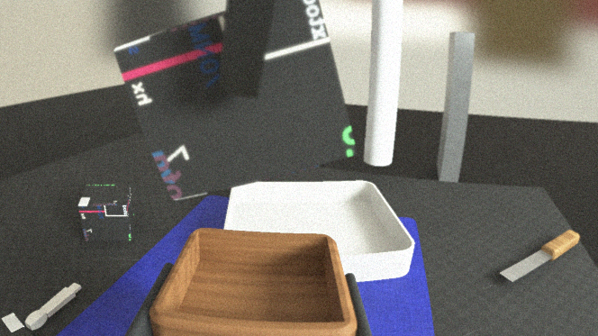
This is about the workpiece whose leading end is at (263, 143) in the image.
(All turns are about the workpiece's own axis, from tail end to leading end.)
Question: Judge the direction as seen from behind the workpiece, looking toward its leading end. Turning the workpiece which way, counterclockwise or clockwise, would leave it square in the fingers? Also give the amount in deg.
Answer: counterclockwise, 4°
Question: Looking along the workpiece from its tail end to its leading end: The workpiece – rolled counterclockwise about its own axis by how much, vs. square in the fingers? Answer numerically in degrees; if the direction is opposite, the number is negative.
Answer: -4
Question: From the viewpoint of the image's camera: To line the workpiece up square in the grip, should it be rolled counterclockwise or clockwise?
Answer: counterclockwise
